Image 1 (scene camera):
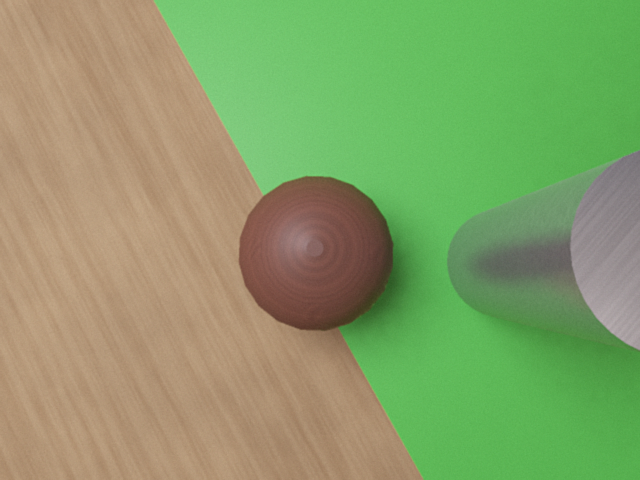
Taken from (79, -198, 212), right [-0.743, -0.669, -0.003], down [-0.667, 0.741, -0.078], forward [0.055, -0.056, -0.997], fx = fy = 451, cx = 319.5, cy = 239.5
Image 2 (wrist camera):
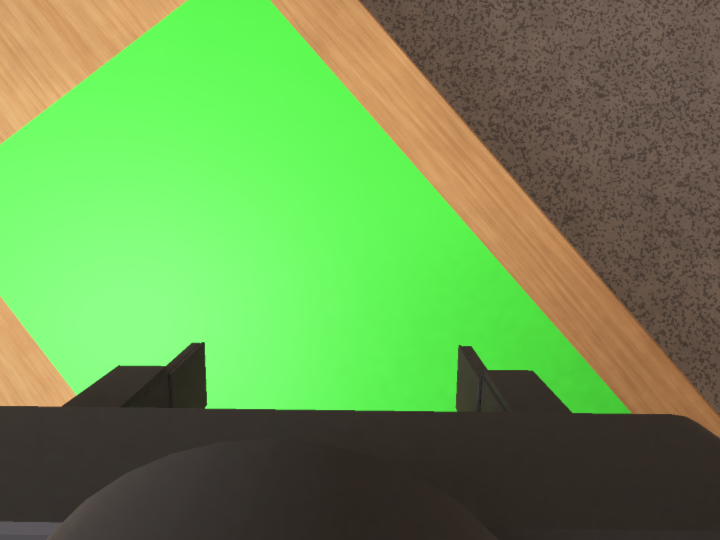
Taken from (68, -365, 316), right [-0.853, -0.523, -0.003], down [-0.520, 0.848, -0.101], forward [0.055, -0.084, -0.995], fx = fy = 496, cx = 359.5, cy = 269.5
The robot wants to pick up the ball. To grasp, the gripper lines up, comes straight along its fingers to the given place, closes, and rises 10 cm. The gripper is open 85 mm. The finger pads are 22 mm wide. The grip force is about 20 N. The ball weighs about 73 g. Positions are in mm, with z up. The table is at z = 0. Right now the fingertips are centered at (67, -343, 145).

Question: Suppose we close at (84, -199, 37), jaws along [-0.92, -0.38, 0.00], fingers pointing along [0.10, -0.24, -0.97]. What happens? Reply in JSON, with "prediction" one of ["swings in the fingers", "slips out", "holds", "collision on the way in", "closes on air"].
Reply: {"prediction": "holds"}
